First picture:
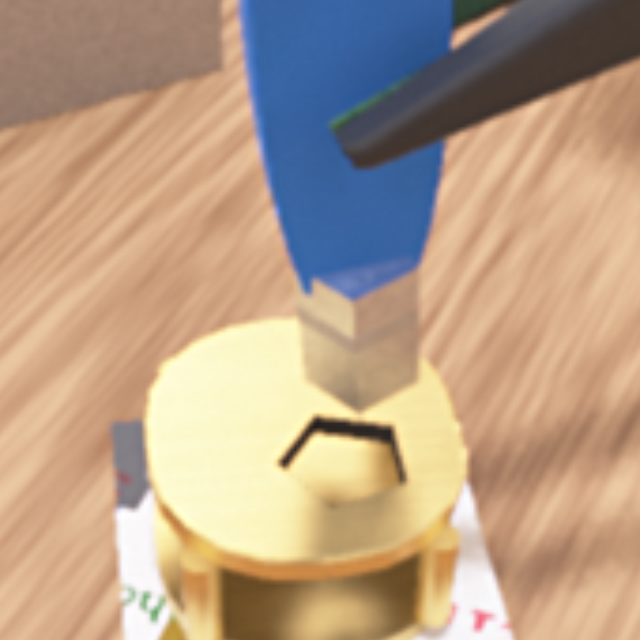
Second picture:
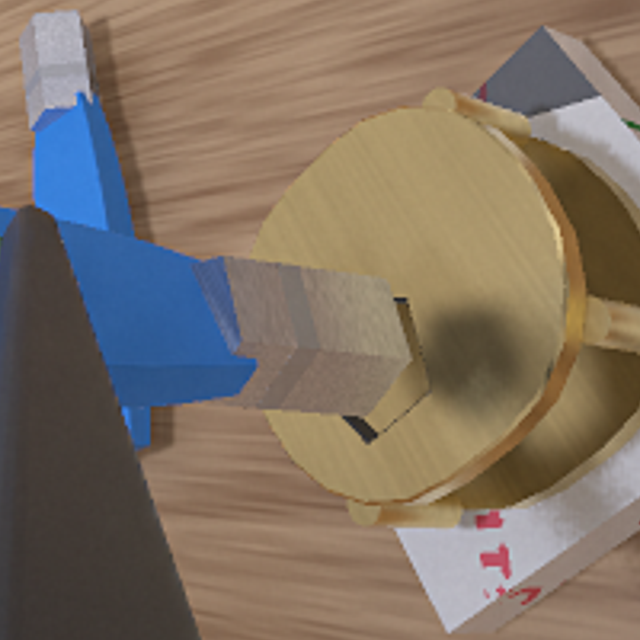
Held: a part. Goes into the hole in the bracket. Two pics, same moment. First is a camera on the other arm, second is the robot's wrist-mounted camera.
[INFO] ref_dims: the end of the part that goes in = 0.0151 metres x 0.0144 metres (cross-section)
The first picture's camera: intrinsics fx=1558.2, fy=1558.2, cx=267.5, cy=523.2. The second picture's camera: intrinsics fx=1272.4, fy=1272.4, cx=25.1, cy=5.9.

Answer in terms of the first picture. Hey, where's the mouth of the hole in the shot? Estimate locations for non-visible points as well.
(344, 457)

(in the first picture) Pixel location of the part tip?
(362, 369)

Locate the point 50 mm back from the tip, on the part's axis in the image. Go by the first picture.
(348, 66)

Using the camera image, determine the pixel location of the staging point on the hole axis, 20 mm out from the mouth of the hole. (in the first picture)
(349, 342)

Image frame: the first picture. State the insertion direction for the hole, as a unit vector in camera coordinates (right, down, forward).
[0.01, 0.68, 0.73]

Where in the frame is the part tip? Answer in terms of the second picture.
(365, 342)

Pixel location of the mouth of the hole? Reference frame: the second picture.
(368, 362)

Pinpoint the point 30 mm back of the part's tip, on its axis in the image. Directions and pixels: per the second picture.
(133, 316)

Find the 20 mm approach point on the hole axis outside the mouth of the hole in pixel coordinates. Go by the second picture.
(250, 345)

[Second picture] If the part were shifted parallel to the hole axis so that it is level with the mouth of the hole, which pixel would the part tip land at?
(418, 351)

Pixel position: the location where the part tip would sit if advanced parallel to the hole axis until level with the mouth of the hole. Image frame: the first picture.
(359, 421)

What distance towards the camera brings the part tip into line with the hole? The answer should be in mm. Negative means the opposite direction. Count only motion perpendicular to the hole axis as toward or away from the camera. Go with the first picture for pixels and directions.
7.1

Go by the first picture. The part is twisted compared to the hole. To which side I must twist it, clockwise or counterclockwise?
Clockwise

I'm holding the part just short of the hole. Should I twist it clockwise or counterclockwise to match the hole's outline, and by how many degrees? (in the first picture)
Clockwise, 6 degrees.

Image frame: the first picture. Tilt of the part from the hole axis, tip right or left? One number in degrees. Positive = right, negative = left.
4

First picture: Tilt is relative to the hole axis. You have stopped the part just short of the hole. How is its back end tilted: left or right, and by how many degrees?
Left, 4°

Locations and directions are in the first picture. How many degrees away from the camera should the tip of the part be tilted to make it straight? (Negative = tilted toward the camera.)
-9°

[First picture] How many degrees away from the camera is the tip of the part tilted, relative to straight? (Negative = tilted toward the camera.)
9°

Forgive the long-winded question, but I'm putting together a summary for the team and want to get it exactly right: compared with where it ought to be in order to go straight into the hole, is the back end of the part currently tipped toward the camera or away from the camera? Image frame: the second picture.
Away

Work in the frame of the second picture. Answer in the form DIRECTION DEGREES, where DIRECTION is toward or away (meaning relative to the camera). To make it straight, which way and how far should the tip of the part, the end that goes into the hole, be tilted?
away 10

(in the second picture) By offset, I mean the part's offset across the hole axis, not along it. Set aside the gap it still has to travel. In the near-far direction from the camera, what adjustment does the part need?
Move it farther from the camera.

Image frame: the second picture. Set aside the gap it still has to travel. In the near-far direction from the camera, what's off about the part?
It's too near the camera.
